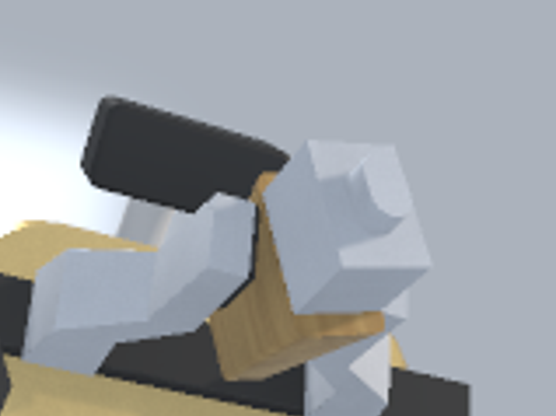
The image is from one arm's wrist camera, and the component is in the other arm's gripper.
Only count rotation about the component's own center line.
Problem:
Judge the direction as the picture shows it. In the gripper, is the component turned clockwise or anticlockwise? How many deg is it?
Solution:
Anticlockwise, 17.1°
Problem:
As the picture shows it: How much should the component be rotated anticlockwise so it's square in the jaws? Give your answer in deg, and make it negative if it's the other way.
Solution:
-17.1
